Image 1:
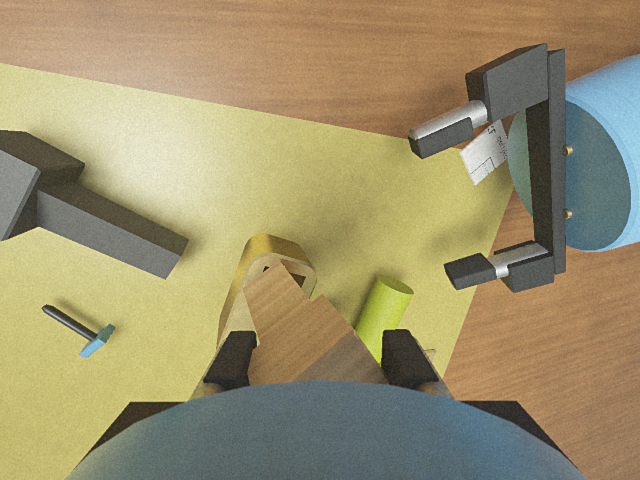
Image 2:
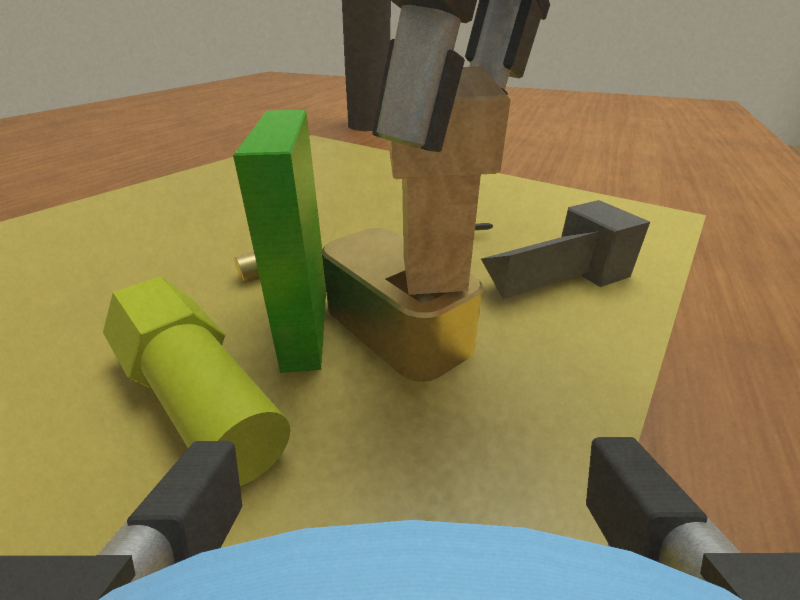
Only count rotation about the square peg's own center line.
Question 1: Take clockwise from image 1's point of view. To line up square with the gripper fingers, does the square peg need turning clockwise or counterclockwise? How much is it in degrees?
clockwise, 30.9°
